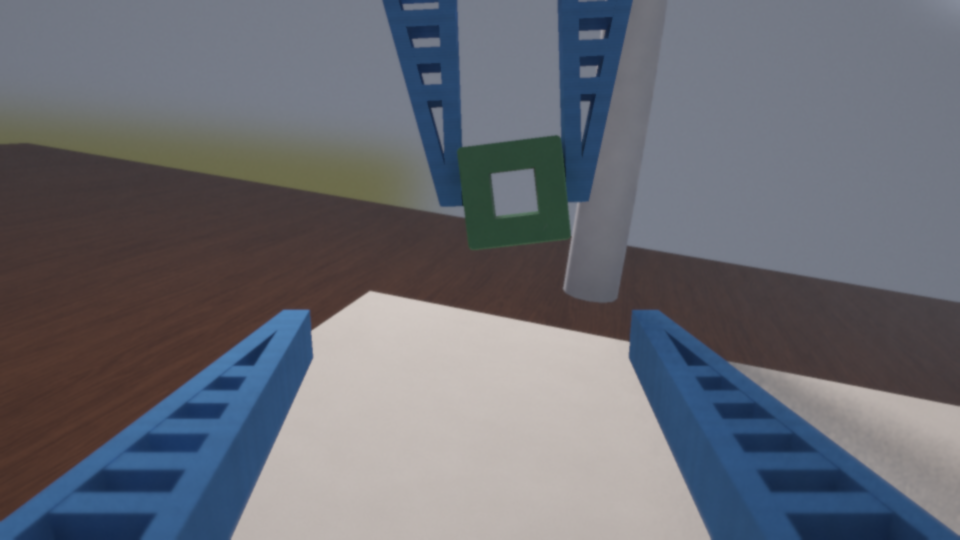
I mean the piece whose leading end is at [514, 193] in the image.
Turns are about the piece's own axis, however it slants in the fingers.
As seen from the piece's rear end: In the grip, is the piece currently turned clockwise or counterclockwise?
Clockwise
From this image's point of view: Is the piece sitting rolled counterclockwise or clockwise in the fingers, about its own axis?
Counterclockwise
